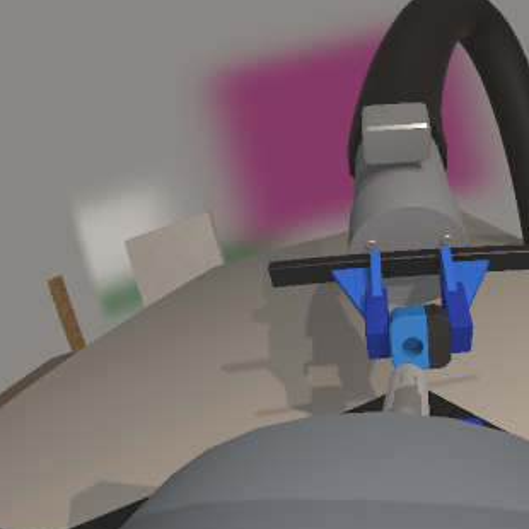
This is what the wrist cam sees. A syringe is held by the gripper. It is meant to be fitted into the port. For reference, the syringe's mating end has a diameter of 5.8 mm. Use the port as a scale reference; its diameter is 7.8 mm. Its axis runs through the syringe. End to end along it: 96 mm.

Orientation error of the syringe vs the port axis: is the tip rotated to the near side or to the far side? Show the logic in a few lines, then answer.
If it were straight, the syringe would be seen about 22° from end-on
It's seen about 15° from end-on
Its tail end leans 22 - 15 = 7° to the near side, so its tip points to the far side
=> Far side
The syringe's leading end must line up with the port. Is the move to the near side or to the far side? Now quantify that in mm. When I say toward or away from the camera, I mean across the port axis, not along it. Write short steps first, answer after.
Tip at [408, 370], port at [412, 347]
Gap along the axis ≈ 17.2 mm
Pushed straight in, it lands at [406, 352]
Its miss has a component of 4.0 px to the far side
Scale that way ≈ 2.57 px/mm
Offset = 4.0 / 2.57 = 1.6 mm
=> 1.6 mm to the near side
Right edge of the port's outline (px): [423, 345]
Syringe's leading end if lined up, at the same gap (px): [415, 364]
